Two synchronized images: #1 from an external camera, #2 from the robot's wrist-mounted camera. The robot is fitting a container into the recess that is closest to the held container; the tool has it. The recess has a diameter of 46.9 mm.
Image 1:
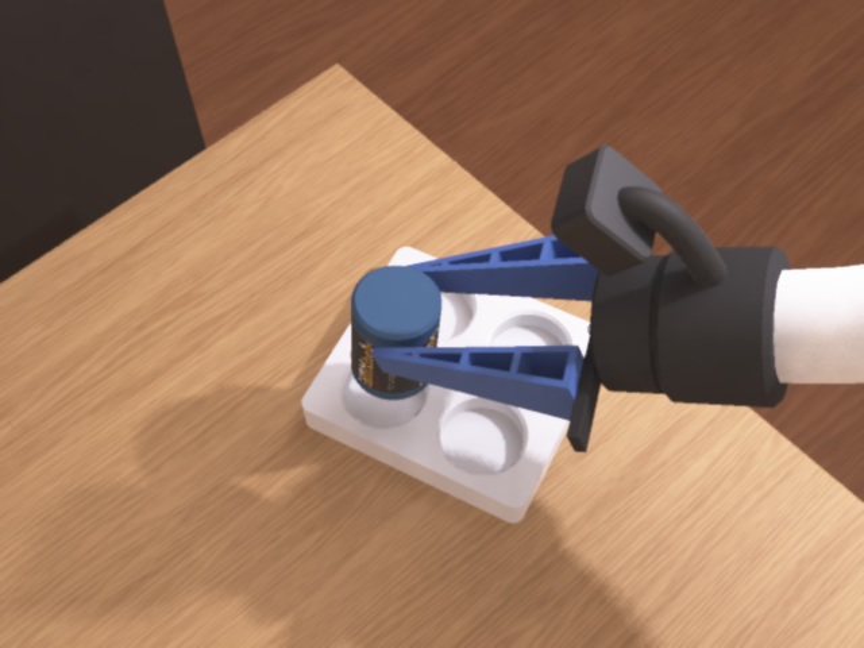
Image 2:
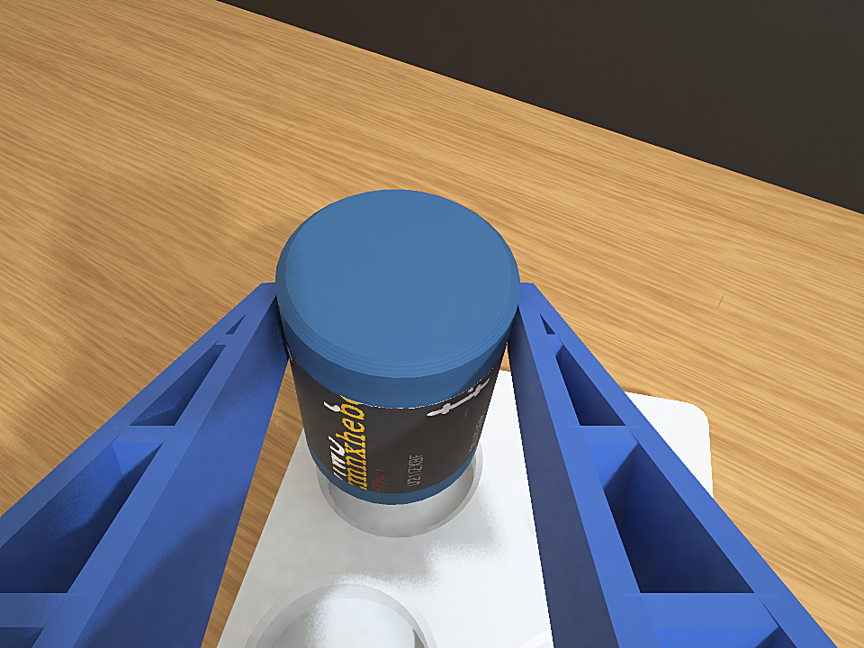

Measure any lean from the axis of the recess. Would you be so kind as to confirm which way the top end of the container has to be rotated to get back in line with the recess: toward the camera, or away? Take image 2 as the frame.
Away

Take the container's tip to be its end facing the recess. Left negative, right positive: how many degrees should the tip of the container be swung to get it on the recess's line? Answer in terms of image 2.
4°

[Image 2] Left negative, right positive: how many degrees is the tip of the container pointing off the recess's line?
-4°

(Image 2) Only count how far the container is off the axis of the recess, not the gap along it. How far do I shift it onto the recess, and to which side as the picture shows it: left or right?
1 mm to the right

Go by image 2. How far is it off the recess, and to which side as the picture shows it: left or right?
1 mm to the left

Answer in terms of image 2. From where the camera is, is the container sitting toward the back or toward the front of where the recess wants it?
front
